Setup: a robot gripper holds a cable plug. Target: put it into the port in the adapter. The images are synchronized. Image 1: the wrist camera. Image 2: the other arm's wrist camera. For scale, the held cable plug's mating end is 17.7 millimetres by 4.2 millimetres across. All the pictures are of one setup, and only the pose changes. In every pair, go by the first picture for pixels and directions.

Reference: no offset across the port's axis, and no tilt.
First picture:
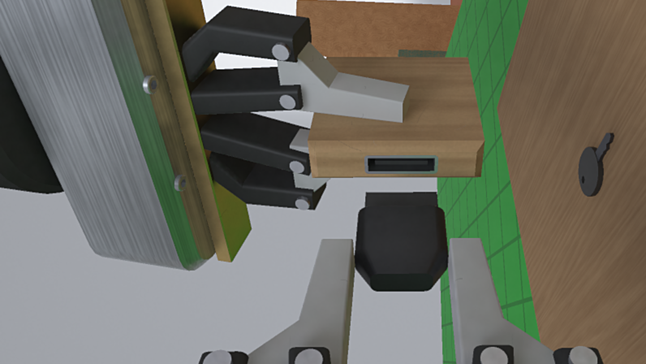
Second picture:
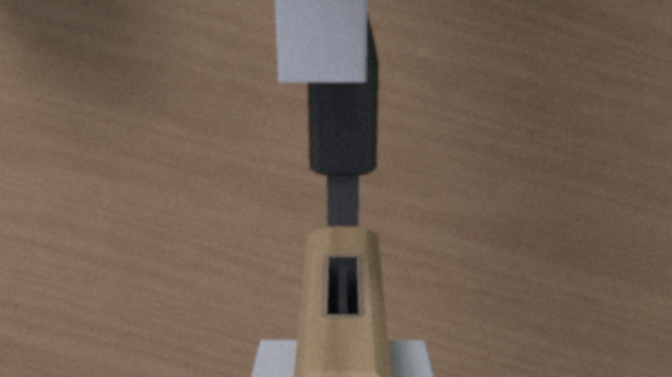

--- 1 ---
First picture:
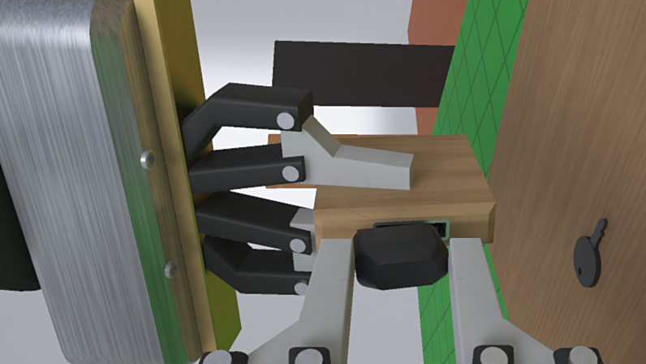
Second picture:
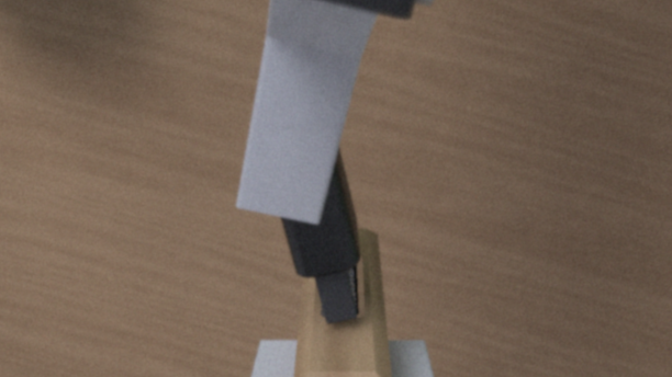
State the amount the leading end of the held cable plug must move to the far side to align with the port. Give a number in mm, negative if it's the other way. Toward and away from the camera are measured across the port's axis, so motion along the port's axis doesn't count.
0.8
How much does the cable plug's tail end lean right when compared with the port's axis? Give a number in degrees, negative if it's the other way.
5
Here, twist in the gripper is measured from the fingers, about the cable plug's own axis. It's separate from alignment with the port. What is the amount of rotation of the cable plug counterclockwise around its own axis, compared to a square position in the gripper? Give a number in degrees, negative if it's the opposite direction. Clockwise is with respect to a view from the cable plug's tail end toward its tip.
3
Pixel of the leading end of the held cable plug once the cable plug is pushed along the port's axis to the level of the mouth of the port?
[391, 231]
